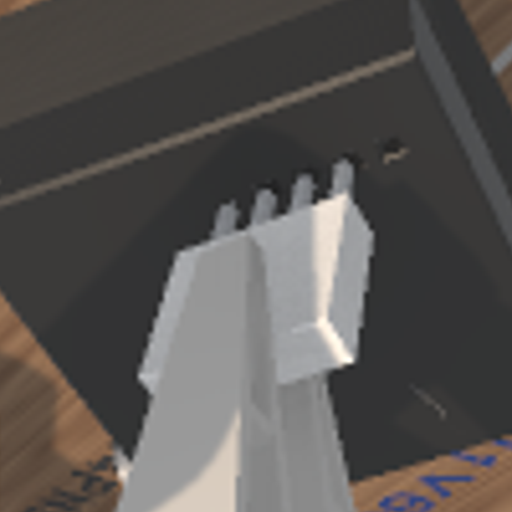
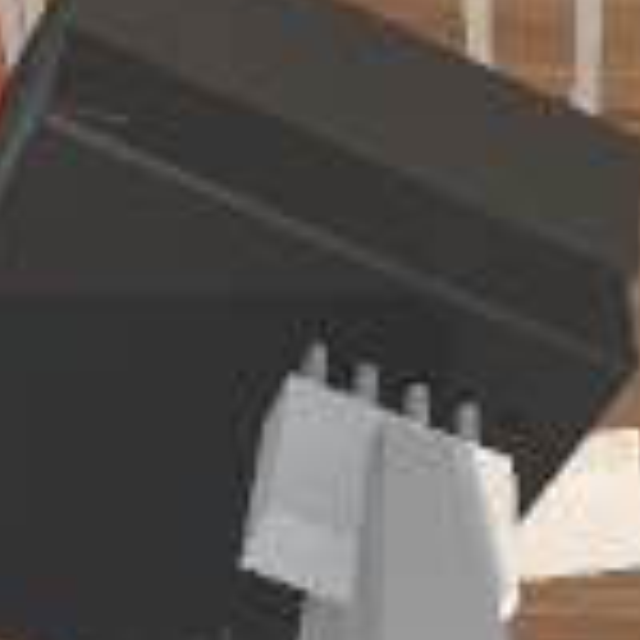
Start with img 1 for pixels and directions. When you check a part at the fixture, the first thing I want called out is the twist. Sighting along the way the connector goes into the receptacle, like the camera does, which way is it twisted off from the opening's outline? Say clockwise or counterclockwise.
counterclockwise
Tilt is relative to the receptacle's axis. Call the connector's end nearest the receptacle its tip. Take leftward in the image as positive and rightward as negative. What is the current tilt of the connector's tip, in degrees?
-7.7°
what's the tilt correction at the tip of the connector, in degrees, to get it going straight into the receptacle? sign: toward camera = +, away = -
+4.3°
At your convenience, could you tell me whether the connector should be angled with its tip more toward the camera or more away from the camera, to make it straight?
Toward
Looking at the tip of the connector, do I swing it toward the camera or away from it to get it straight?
Toward
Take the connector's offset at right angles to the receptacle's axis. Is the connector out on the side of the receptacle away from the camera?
Yes
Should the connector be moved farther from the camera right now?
No
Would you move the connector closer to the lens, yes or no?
Yes
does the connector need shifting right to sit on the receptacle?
yes
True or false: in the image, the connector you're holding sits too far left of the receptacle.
True
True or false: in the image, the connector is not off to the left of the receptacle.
False
